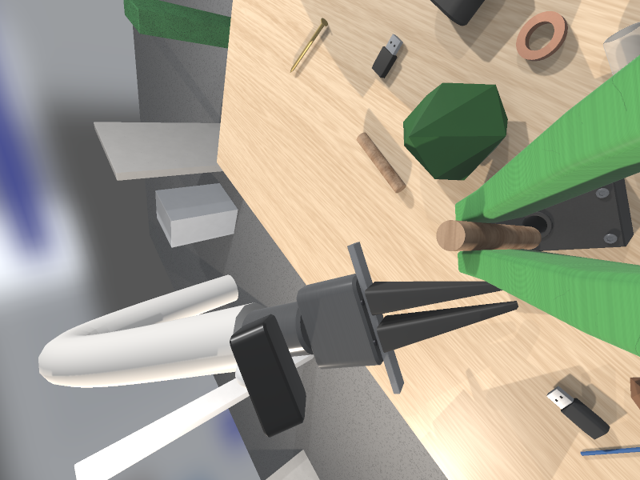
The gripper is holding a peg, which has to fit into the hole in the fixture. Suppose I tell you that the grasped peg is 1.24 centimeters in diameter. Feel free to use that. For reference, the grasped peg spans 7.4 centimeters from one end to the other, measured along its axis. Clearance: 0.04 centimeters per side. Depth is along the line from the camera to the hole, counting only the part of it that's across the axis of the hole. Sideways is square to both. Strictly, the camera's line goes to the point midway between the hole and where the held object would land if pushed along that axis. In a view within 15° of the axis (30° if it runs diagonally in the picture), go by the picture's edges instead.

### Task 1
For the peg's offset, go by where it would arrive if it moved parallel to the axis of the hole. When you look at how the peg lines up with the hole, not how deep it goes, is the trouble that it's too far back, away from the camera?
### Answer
No

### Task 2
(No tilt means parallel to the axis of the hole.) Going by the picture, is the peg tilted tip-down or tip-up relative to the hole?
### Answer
tip-down

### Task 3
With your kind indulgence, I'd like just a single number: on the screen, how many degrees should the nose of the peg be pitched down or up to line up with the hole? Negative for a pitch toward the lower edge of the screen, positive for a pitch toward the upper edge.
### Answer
+13°
